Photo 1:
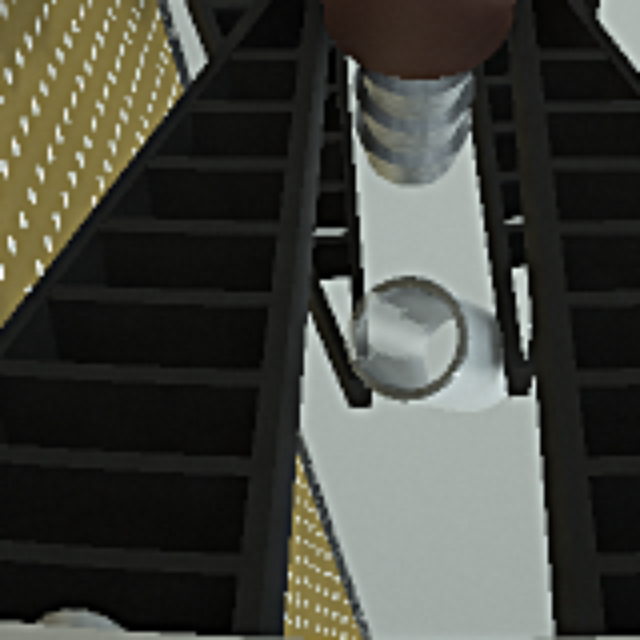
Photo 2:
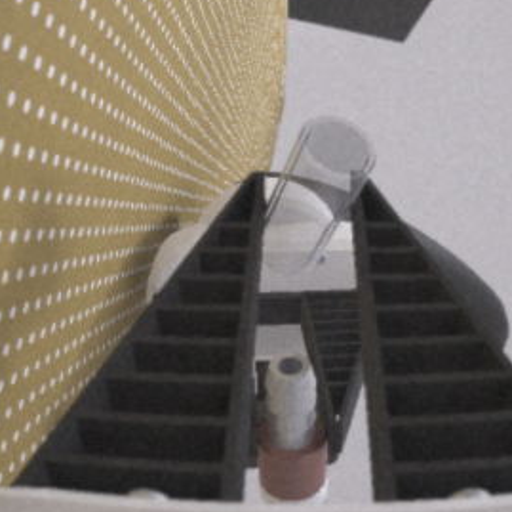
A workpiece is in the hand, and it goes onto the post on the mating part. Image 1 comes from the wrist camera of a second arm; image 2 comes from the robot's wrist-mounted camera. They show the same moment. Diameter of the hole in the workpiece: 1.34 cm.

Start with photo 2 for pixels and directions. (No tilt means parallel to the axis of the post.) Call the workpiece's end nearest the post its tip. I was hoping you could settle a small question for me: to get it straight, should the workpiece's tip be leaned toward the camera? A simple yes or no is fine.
Yes
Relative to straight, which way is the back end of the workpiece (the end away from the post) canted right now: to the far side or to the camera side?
Camera side
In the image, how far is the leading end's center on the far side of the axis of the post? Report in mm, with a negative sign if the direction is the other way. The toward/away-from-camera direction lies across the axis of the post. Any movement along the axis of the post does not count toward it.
8.7
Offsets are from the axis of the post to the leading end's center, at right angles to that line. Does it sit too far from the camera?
Yes.
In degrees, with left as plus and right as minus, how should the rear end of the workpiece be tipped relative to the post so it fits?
+17°
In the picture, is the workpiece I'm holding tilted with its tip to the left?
Yes
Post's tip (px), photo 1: (411, 149)
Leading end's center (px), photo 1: (406, 338)
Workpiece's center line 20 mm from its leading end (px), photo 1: (442, 350)
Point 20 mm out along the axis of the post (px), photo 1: (406, 237)
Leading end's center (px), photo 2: (286, 245)
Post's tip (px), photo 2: (289, 365)
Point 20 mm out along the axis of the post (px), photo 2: (288, 305)
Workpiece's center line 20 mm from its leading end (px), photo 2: (312, 195)
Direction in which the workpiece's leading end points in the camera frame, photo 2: [-0.30, 0.67, 0.68]
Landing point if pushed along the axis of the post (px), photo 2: (288, 342)
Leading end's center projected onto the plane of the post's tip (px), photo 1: (412, 214)
